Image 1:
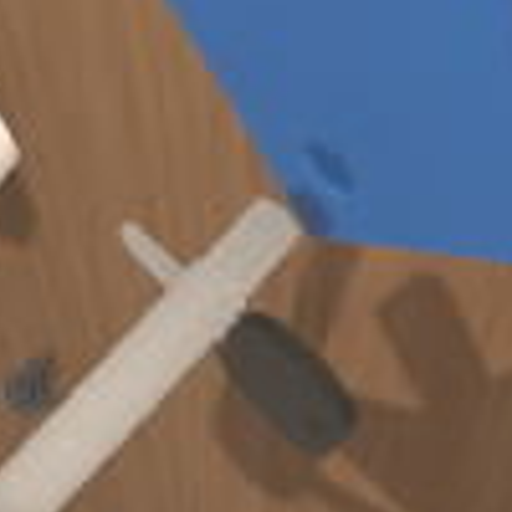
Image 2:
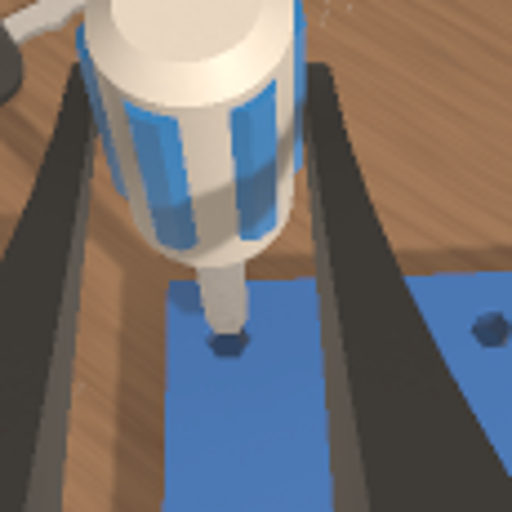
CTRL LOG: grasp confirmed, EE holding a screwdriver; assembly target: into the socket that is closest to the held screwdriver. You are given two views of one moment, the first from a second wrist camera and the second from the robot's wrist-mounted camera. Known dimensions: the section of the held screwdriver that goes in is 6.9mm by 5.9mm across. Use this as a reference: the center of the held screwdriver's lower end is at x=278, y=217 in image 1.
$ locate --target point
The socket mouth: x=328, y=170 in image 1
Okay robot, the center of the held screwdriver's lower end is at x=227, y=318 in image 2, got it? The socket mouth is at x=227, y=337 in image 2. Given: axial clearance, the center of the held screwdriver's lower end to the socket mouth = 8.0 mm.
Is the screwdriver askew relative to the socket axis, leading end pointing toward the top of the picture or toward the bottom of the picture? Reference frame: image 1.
Up
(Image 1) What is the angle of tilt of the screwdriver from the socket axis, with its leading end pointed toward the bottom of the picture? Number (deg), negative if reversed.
-4
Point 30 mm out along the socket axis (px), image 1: x=138, y=353
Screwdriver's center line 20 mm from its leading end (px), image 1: x=158, y=351
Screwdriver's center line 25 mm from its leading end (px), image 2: x=219, y=261
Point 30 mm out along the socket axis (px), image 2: x=232, y=270
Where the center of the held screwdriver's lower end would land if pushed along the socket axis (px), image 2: x=225, y=334
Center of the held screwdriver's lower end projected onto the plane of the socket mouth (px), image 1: x=325, y=171
